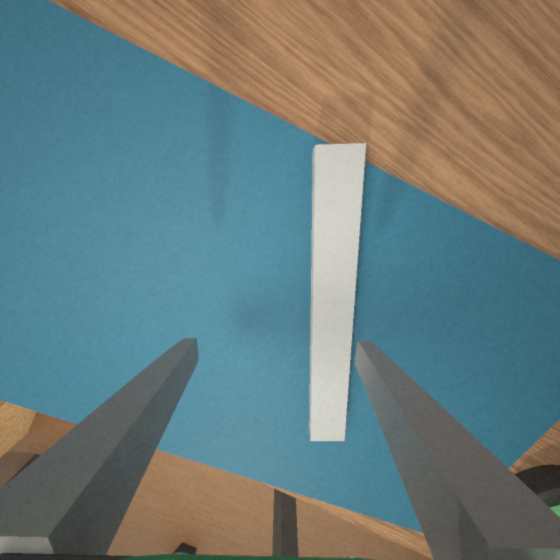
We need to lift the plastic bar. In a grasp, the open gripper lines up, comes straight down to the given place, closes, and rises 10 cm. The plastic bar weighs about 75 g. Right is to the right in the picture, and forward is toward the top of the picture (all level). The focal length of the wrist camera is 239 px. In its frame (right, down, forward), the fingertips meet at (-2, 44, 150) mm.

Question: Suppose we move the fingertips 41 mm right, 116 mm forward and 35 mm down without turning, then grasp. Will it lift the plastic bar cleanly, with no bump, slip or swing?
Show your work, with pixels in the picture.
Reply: Open fingertips: (263, 153) and (424, 156)
Their height above the table: 5 mm
Way in: clear.
The fingers overlap it by 8 mm from their tips.
Width at the pads: 28 mm
Once gripped, the pads press on it head-on.
Weight: about 75 g
Center of mass: (331, 318), 110 mm horizontally from the middle of where it's gripped
The pads can hold that.
Answer: Yes

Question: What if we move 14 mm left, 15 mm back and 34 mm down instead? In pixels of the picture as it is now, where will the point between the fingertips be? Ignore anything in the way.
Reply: (259, 342)

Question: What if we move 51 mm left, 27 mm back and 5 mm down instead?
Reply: (202, 379)

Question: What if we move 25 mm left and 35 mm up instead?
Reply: (223, 391)

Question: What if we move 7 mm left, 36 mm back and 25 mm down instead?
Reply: (269, 371)

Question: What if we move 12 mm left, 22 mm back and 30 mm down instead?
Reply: (262, 352)

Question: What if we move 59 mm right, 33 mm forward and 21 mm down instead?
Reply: (365, 289)
